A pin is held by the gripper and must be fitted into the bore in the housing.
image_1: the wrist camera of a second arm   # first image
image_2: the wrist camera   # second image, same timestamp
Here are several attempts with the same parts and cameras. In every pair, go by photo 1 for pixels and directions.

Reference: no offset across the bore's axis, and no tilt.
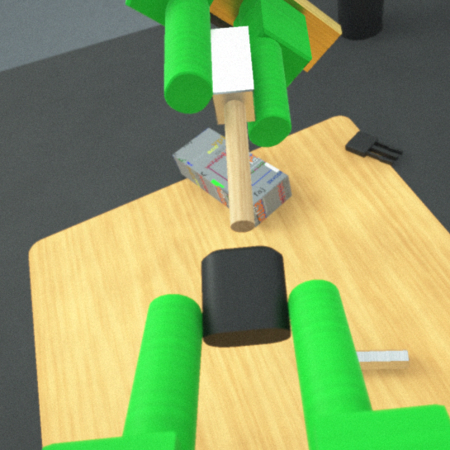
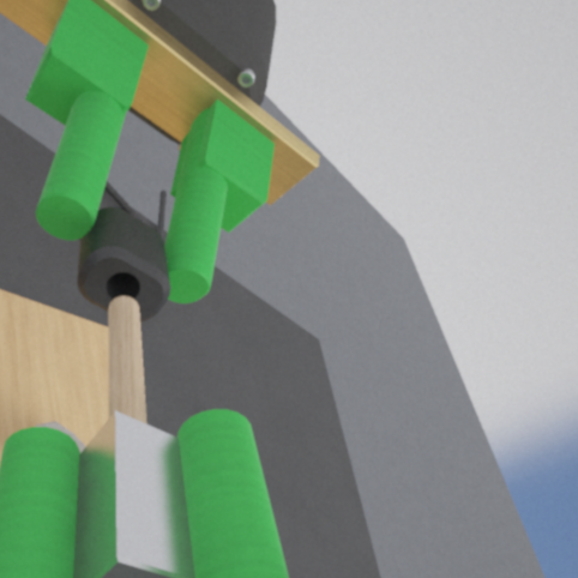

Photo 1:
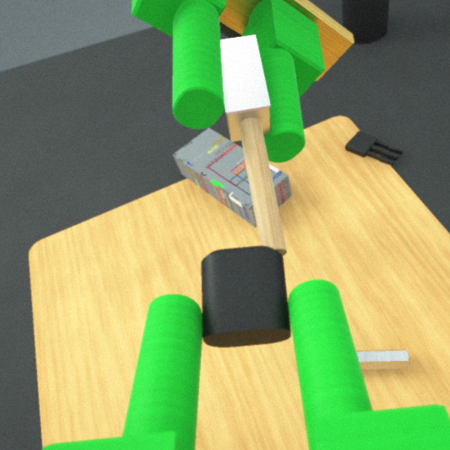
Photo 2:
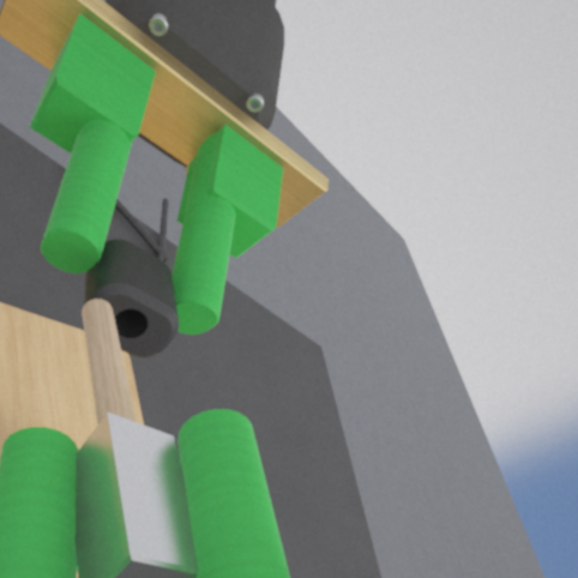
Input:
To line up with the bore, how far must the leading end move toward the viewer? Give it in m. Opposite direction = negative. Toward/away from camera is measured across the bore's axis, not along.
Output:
0.0009
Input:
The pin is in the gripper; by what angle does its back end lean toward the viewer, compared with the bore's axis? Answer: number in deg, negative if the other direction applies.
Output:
4
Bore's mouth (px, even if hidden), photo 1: (244, 256)

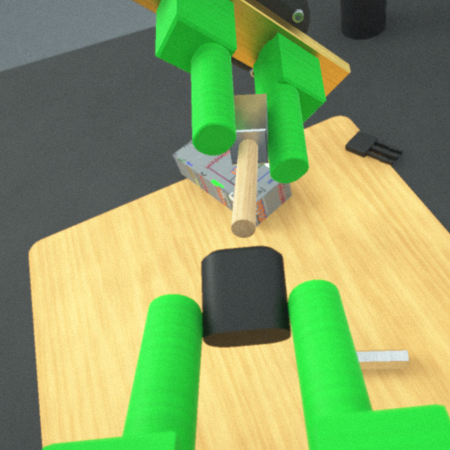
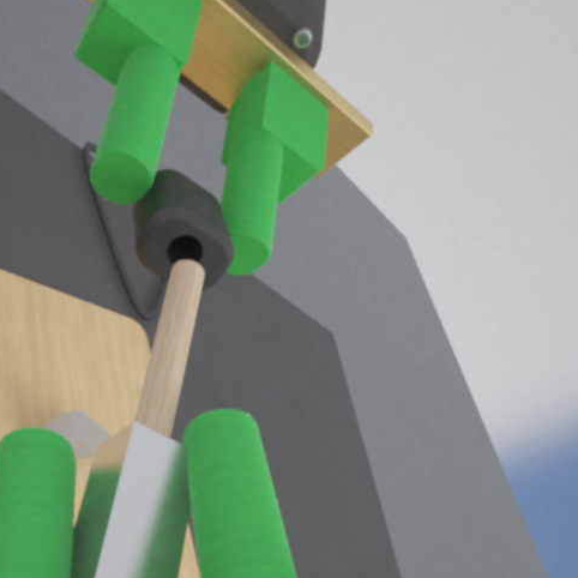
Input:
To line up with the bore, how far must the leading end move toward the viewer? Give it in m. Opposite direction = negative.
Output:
0.0001
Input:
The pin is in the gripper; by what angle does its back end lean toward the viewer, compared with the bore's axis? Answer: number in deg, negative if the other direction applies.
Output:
-20
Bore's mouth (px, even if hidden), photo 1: (244, 256)
